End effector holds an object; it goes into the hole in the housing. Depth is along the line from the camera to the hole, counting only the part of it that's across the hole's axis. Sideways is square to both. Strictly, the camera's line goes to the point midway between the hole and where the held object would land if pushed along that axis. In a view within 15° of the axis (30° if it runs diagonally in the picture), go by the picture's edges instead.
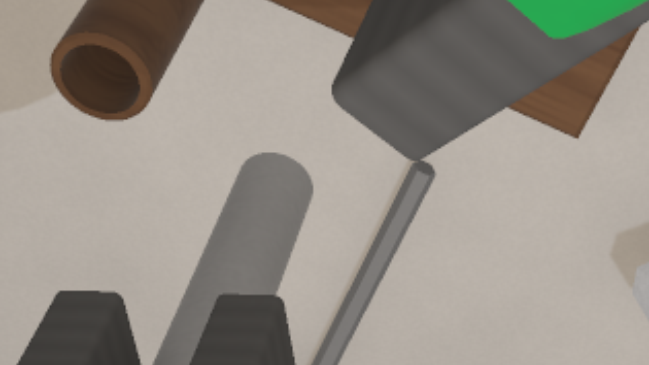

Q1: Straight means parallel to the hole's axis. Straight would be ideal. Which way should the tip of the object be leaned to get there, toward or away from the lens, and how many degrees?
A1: Toward the lens, 2°
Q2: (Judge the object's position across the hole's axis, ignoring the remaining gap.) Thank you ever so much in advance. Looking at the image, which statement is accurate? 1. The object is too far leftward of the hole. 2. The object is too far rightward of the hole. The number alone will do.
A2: 2
